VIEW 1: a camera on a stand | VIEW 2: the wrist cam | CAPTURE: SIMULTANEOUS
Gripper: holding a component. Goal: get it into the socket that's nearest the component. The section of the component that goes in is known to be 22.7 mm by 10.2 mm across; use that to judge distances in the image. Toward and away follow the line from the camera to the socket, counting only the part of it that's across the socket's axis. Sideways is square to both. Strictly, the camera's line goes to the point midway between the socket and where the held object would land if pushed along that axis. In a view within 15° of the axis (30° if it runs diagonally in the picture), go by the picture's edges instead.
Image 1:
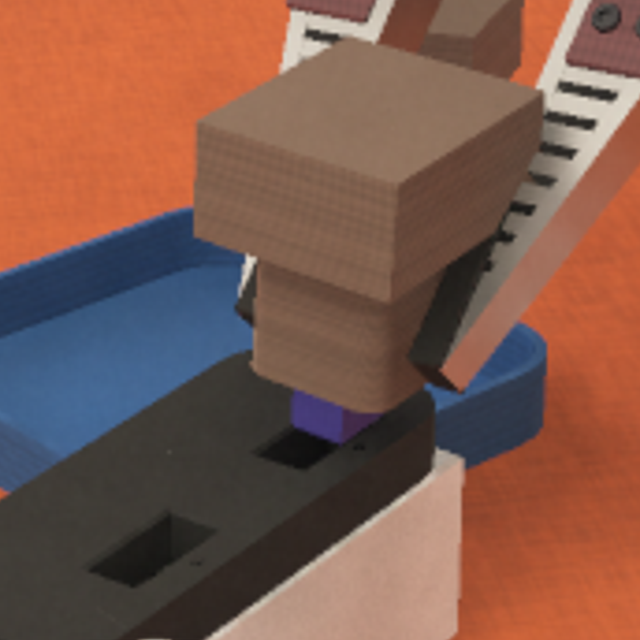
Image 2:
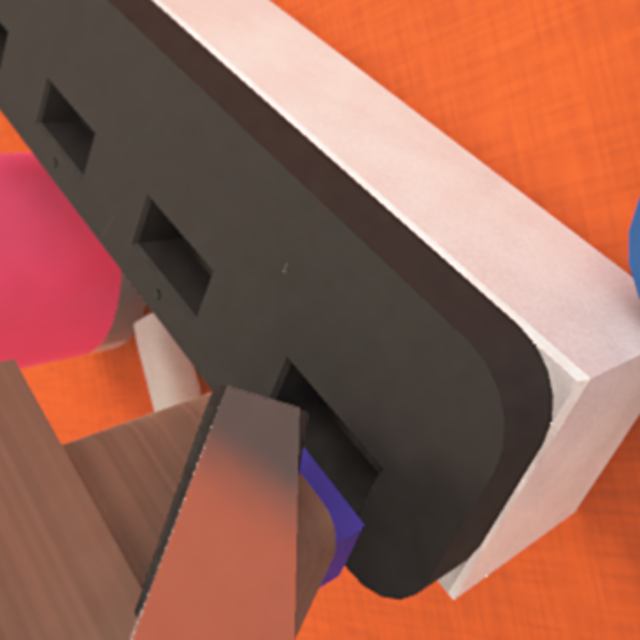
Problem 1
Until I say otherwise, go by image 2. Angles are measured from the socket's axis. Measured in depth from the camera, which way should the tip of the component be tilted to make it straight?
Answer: Away from the camera

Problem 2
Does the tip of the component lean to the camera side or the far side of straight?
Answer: It leans to the camera side, by 3.8°.

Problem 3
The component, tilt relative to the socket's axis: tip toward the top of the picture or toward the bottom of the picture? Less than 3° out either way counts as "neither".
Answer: neither
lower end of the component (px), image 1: (353, 410)
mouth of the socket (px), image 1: (317, 434)
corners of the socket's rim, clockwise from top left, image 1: (254, 453), (329, 402), (378, 416), (304, 468)
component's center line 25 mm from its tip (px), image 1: (361, 282)
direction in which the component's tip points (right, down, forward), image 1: [0.03, 0.80, 0.59]
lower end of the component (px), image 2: (310, 489)
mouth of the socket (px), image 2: (319, 438)
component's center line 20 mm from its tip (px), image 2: (189, 547)
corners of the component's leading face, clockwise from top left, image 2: (279, 415), (364, 524), (343, 568), (262, 458)
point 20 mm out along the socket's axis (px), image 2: (207, 481)
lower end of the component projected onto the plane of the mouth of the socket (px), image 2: (328, 480)
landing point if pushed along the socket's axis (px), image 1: (353, 429)

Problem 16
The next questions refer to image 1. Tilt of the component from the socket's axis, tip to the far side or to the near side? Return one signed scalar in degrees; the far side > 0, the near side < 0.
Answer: 2.9
